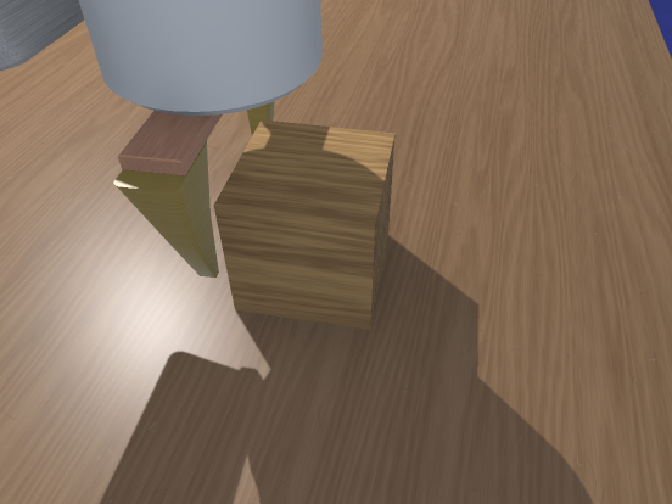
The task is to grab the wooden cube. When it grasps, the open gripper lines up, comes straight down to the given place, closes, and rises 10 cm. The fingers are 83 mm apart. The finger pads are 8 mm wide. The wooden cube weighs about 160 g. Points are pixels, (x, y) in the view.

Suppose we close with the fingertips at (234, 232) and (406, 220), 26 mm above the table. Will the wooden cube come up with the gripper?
Yes
